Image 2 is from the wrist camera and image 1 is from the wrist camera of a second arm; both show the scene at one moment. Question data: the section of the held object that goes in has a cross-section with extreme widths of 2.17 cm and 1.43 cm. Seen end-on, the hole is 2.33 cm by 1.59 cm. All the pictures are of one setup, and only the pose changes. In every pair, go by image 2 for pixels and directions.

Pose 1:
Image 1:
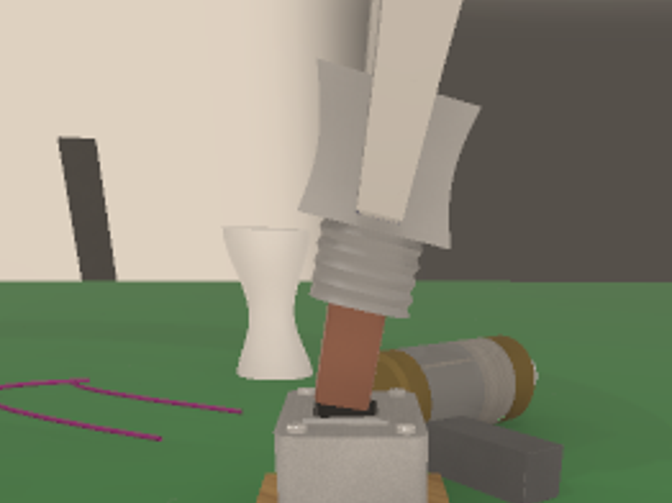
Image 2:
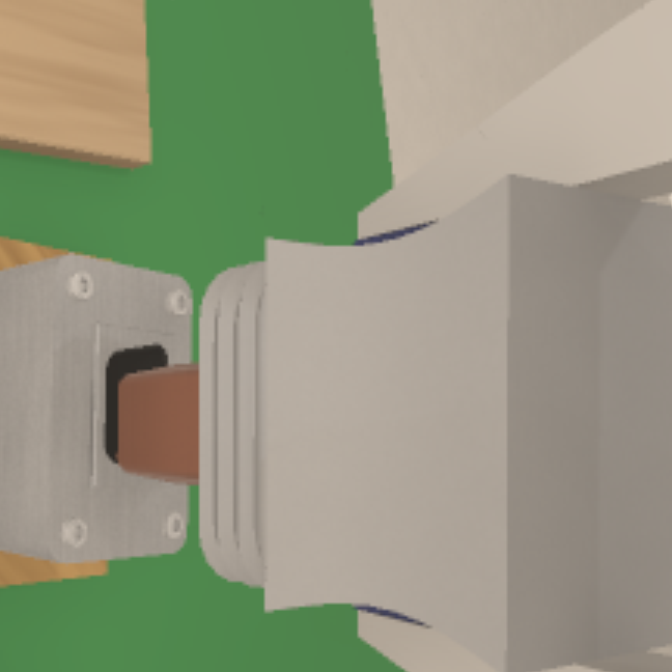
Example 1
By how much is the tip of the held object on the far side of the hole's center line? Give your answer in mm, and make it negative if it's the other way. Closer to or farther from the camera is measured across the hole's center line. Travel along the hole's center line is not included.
+1.2
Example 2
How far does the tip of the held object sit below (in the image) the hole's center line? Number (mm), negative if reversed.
+2.9
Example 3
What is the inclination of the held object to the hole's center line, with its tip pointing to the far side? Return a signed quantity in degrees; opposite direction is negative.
+11
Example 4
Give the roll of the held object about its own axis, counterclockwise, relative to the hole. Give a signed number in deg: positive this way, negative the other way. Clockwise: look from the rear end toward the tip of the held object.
+2
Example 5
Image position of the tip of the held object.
(148, 423)

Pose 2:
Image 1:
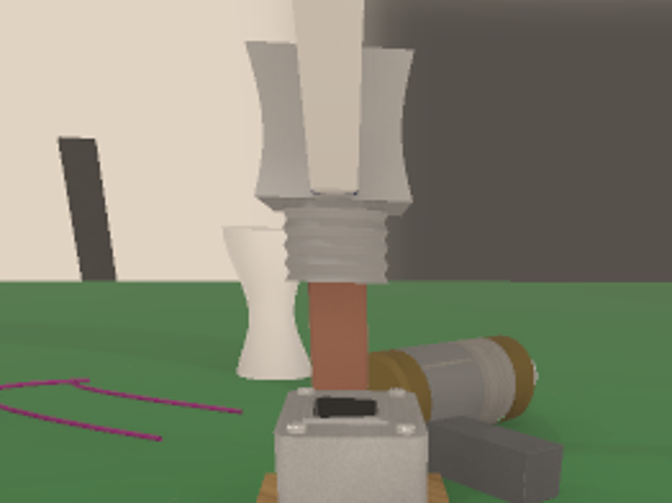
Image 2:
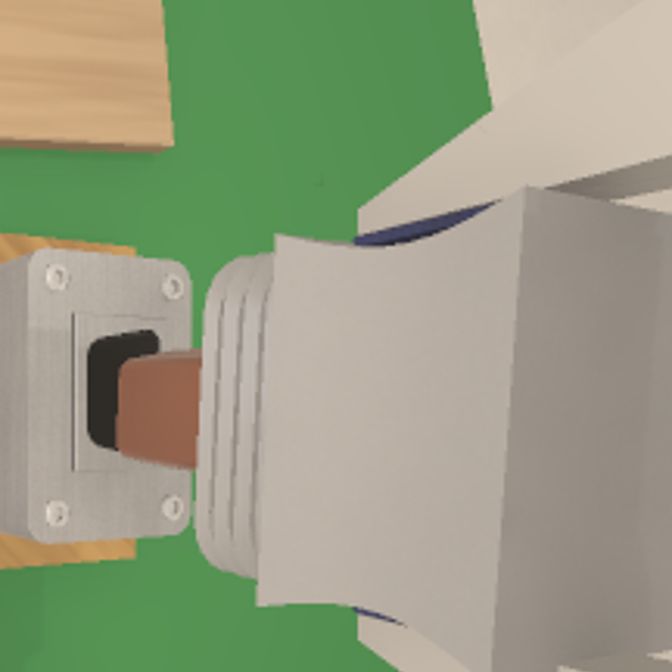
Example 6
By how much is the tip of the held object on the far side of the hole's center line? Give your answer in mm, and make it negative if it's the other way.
+1.1
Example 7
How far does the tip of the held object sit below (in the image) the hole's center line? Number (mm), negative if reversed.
+3.1
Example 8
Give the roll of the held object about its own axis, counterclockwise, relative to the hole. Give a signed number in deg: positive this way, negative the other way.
0
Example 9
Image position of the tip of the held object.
(148, 408)

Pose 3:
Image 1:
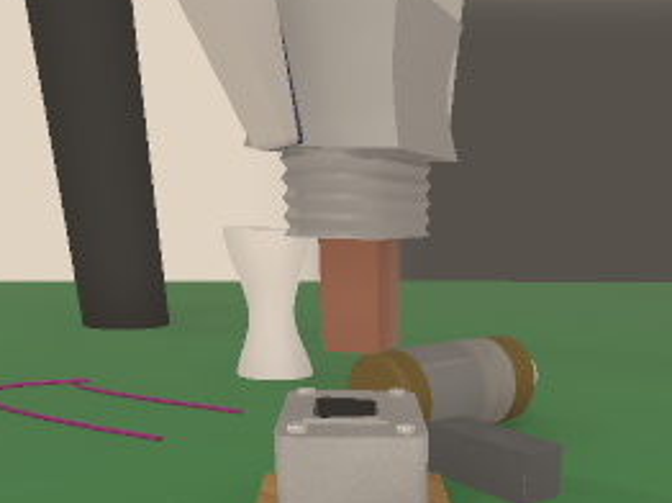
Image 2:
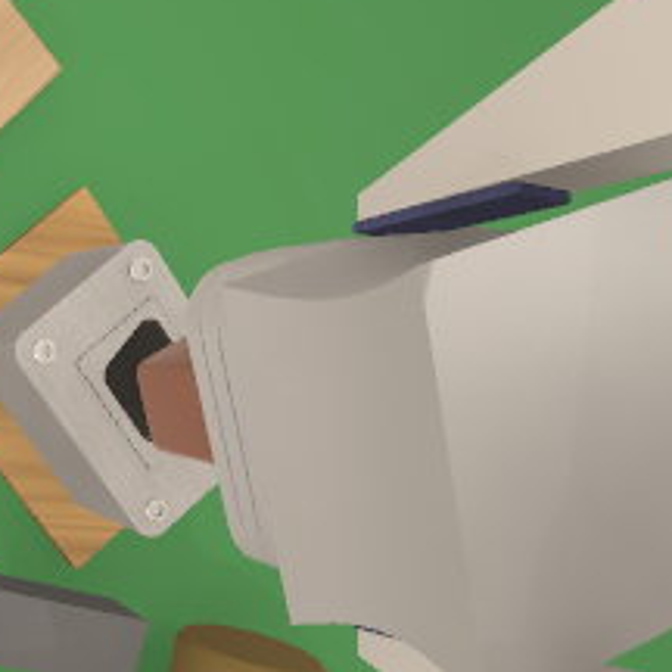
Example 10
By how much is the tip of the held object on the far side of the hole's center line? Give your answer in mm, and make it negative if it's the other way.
-5.1
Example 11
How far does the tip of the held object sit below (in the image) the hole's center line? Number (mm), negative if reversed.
+1.9
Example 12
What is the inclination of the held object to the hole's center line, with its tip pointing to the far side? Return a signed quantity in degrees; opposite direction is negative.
0
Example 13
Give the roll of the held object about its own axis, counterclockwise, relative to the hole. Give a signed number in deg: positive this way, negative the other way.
-22
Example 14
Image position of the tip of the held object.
(176, 397)

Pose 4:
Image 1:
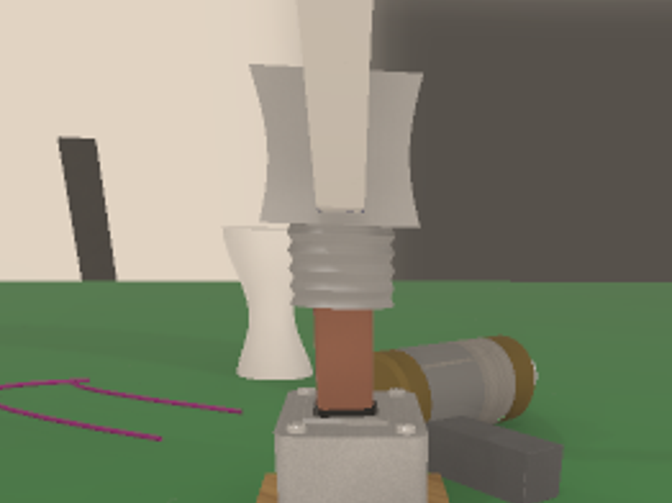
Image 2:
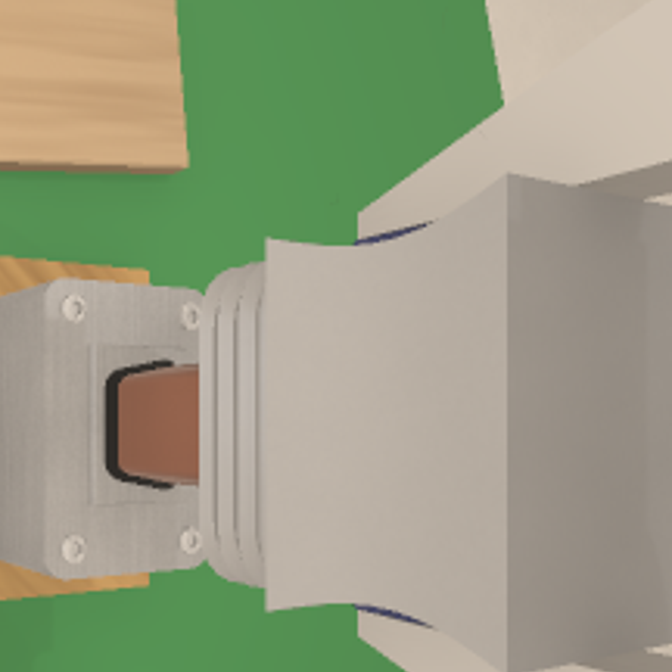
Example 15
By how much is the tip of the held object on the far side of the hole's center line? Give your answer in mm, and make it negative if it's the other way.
0.0
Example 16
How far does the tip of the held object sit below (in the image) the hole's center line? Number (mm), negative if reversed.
0.0
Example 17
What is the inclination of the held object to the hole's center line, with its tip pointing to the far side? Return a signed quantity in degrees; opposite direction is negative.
0
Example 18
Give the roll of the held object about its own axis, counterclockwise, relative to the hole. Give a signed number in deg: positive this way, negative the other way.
0
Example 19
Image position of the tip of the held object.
(148, 424)

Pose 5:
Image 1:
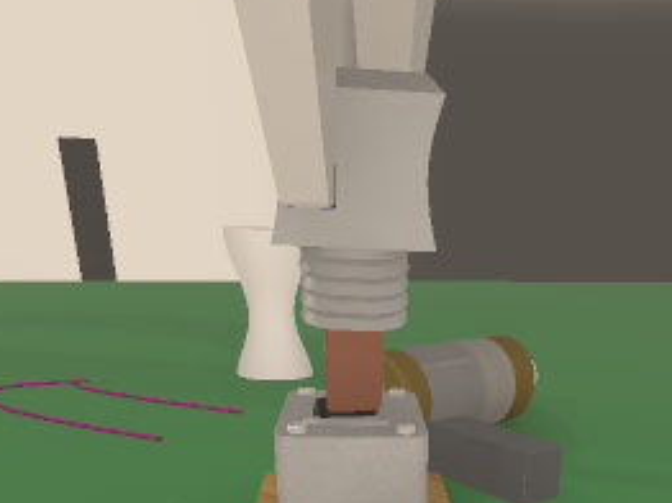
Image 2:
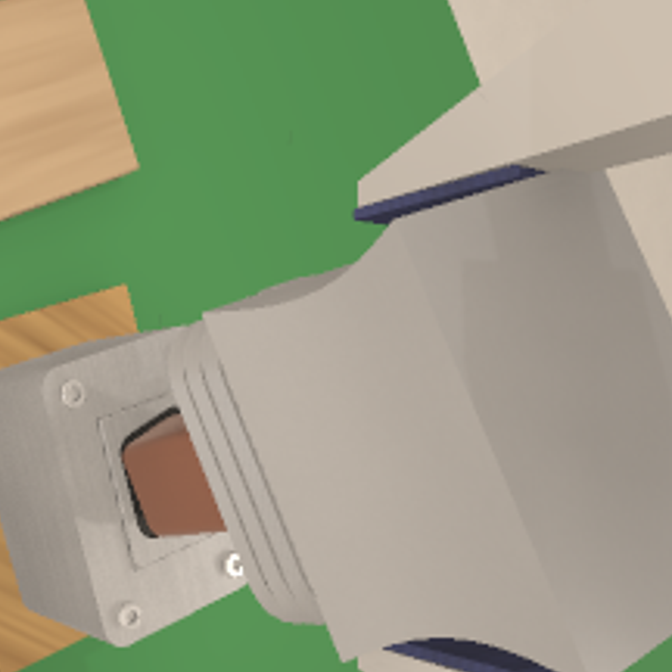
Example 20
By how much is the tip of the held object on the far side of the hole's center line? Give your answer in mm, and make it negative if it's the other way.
-2.3
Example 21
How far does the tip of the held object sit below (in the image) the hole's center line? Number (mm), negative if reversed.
+0.9
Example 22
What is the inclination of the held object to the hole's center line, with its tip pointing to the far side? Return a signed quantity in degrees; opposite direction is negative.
+5
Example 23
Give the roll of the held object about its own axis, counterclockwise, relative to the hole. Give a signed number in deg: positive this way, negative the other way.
0
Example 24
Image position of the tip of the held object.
(165, 482)

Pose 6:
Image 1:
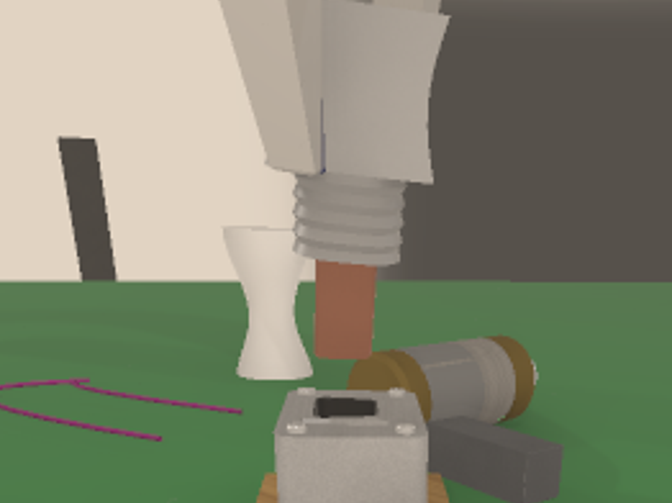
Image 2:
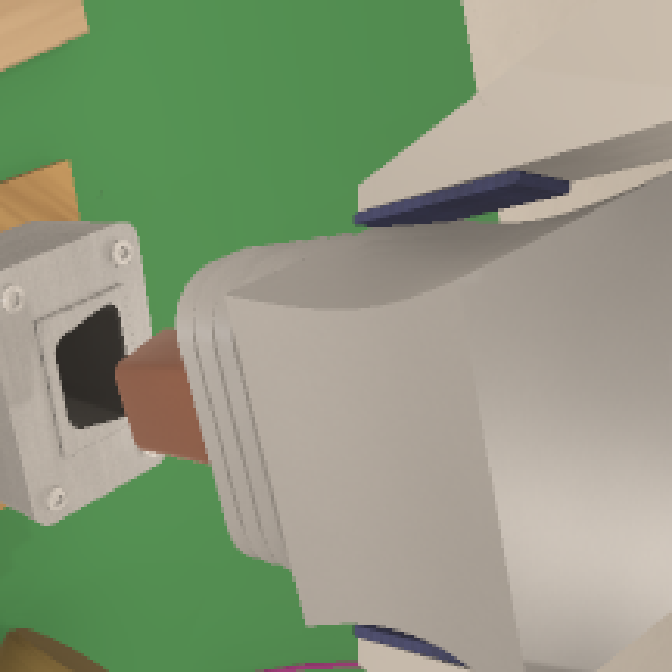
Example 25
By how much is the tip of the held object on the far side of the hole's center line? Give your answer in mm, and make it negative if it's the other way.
+1.3
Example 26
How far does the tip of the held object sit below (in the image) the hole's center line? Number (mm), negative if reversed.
+1.3
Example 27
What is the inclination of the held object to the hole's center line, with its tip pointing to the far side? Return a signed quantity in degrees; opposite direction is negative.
+8
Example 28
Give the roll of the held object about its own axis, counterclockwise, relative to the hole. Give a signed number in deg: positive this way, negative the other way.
0
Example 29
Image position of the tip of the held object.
(153, 394)
